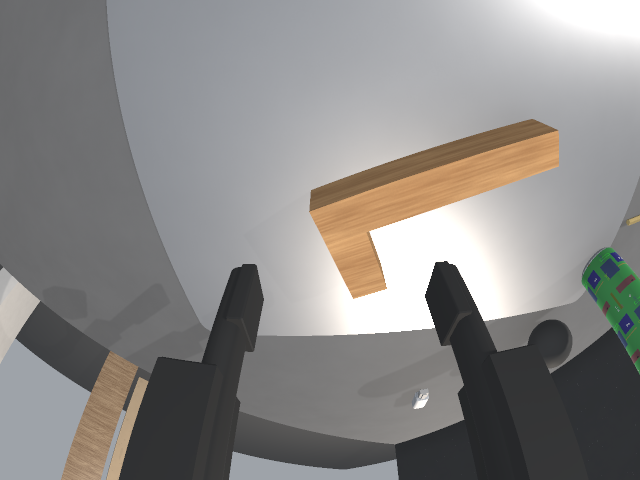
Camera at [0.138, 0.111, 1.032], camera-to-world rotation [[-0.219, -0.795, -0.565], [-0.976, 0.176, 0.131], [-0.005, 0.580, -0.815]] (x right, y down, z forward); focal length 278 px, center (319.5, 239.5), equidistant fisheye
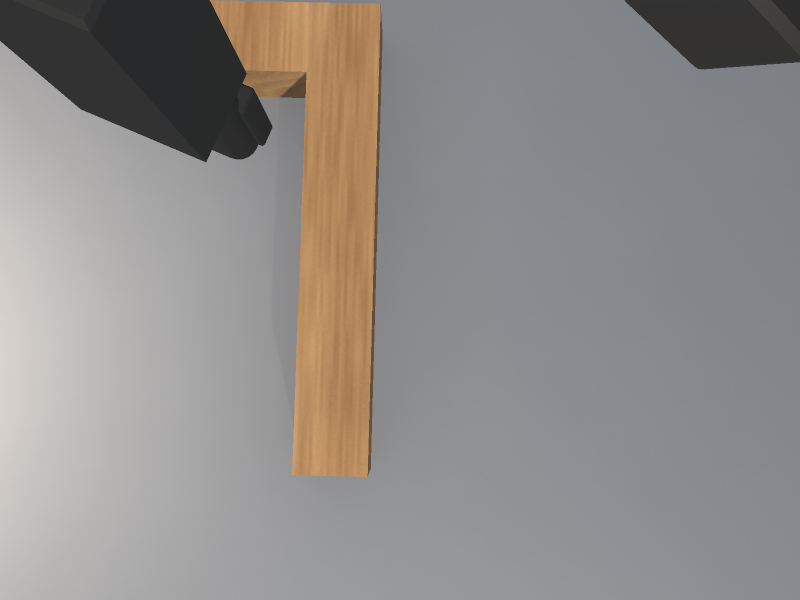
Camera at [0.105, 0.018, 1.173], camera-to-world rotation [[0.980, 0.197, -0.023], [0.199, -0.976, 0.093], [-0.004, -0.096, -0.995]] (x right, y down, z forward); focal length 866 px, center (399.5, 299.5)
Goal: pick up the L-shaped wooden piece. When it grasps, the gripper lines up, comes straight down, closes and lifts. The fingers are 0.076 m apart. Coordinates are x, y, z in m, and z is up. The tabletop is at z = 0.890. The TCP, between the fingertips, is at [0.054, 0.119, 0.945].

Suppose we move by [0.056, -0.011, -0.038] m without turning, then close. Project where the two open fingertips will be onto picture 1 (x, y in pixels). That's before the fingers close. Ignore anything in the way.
[259, 130] and [424, 131]

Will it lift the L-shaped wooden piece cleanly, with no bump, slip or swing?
No

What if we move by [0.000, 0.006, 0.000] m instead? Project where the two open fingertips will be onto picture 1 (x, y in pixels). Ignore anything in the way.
[248, 284] and [416, 282]

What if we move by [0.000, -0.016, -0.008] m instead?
[296, 265] and [455, 262]

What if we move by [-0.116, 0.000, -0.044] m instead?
[319, 342] and [407, 338]

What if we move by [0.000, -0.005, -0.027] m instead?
[279, 244] and [424, 243]

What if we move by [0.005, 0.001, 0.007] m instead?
[252, 285] and [433, 282]
